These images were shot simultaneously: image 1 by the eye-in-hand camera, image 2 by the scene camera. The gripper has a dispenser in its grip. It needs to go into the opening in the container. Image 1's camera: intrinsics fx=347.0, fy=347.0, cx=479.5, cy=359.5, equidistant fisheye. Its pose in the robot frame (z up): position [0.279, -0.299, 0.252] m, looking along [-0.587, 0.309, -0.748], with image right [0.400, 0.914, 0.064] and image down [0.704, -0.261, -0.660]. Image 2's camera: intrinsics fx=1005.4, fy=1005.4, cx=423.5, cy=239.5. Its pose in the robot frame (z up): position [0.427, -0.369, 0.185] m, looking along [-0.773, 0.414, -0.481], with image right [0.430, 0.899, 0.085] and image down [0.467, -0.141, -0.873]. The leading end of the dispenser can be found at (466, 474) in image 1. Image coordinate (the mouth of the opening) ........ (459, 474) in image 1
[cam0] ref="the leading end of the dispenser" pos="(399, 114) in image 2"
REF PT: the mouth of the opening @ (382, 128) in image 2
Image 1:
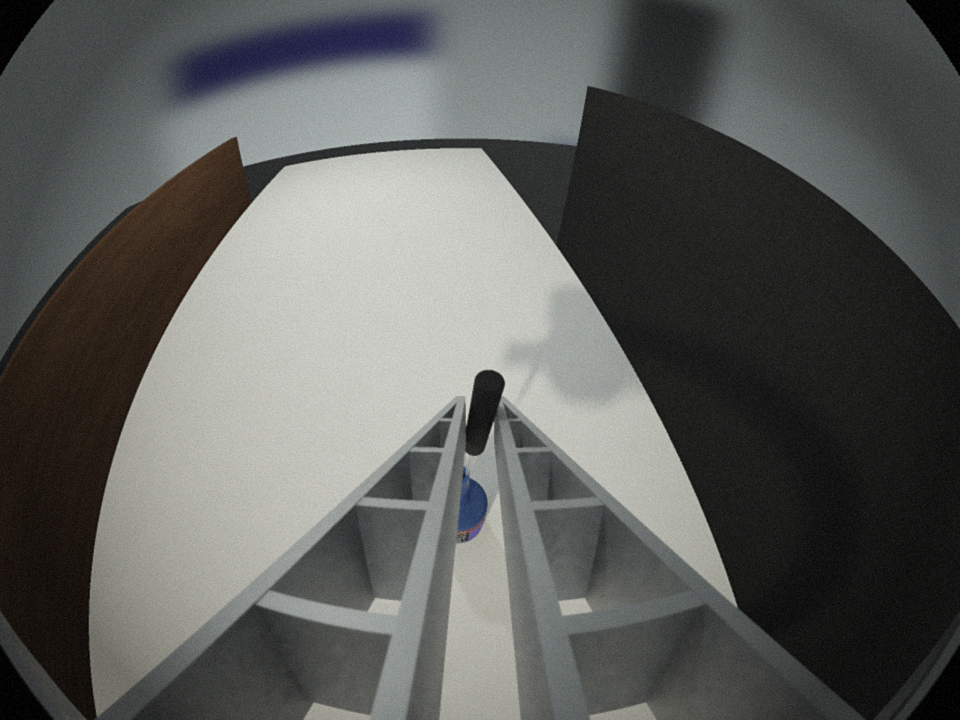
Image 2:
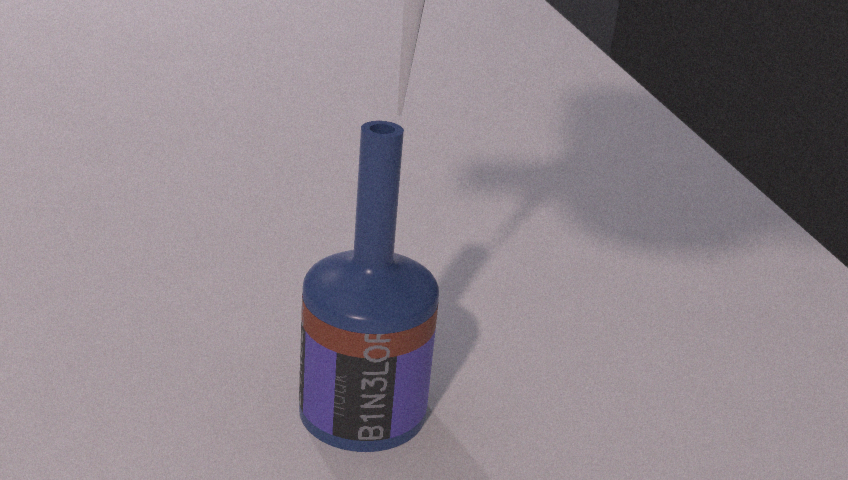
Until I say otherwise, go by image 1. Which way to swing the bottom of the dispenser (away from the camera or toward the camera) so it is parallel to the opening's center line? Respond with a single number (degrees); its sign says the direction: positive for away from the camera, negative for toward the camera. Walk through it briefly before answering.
If it were straight, the dispenser would be seen about 23° from end-on
It's seen about 18° from end-on
Its tail end leans 23 - 18 = 5° toward the camera, so its bottom points away from the camera
Answer: -5
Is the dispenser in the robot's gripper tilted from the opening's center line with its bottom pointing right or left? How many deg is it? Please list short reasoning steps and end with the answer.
Bottom at (466, 474)
50 mm back along its center line: (477, 432)
If it were straight, that would be at (471, 422)
The difference has a component of 6.5 px right
At about 2.76 px/mm, that's 6.5 / 2.76 = 2.4 mm
Its tail end leans asin(2.4 / 50) = 3° that way, so its bottom points left
Answer: left, 3°
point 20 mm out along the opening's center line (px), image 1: (459, 457)
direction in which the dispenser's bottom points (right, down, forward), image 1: [-0.11, 0.60, 0.80]
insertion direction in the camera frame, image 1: [-0.06, 0.66, 0.75]
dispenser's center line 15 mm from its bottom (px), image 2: (406, 57)
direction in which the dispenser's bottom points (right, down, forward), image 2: [-0.13, 0.83, 0.55]
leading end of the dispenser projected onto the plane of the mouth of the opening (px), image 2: (397, 132)
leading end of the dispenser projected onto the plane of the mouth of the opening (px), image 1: (466, 478)
